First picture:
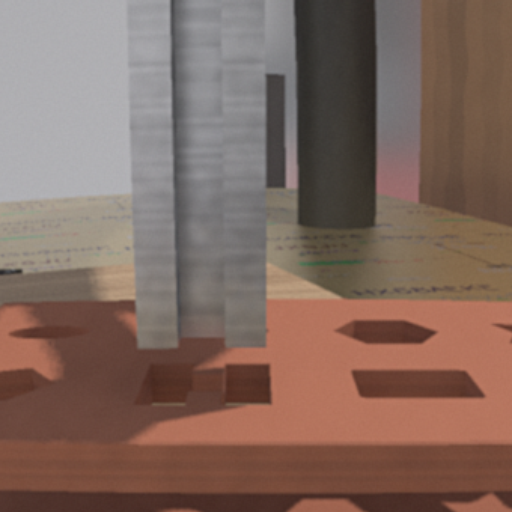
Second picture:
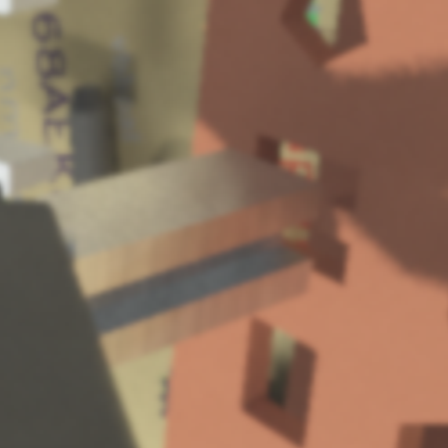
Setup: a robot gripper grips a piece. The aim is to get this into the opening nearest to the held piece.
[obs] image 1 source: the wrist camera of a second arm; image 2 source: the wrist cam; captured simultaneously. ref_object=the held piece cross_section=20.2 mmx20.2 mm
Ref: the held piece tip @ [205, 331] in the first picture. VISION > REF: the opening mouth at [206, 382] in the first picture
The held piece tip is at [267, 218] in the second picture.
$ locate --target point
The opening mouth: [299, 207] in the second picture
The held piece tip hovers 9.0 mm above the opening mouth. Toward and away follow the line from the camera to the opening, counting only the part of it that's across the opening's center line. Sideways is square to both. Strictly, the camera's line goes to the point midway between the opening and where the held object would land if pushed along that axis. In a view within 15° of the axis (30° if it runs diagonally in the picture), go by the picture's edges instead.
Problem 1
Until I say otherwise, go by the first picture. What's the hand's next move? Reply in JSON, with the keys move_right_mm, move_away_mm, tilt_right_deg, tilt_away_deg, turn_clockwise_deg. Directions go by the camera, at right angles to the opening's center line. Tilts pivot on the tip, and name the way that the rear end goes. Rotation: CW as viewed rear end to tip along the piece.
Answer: {"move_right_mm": 0.0, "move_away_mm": -0.2, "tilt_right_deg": 0, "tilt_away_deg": 0, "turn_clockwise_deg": 0}
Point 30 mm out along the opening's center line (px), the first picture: [203, 207]
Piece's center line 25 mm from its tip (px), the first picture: [202, 182]
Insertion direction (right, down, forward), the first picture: [0.01, 0.94, 0.34]
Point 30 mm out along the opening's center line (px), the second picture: [183, 244]
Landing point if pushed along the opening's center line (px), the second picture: [300, 207]
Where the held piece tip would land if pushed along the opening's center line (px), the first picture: [206, 382]
